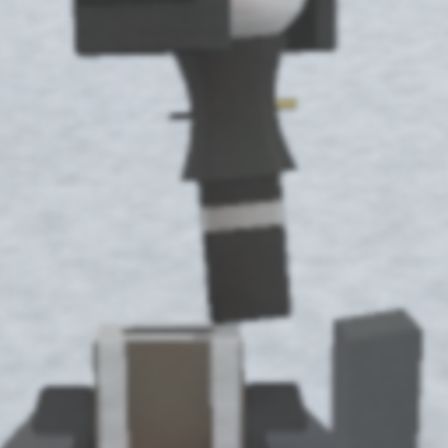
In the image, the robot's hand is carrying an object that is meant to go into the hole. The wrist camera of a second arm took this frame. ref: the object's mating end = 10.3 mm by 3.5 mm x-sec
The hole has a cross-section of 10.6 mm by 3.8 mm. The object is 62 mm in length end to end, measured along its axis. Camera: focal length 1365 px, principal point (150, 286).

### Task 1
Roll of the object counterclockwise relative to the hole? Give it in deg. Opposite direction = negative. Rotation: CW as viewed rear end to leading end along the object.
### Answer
5
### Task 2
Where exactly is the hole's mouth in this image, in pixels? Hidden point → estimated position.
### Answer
(168, 330)
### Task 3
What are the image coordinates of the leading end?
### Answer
(250, 319)
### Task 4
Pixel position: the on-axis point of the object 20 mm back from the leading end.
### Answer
(237, 156)
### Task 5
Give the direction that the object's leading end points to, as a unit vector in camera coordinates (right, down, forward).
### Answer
[0.09, 0.98, 0.16]
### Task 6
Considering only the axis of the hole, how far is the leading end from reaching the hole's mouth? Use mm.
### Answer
1.1 mm
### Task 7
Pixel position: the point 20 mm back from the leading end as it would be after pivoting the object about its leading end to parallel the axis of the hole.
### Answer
(249, 155)
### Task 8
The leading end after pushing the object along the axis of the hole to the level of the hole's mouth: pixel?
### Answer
(251, 327)
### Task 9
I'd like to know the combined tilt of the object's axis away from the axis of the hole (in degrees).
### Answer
4°
